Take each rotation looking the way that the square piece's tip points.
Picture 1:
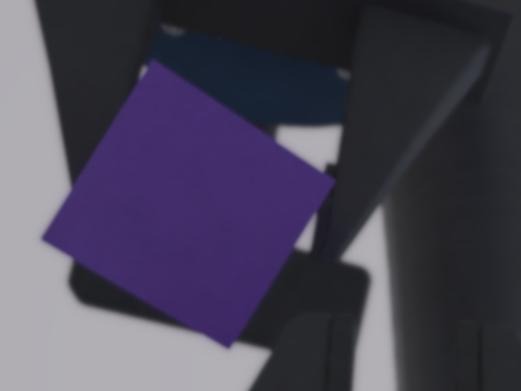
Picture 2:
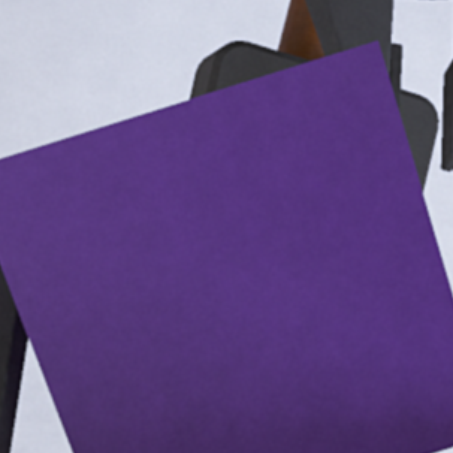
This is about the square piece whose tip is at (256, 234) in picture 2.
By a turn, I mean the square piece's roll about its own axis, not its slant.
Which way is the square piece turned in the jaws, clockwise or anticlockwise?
anticlockwise
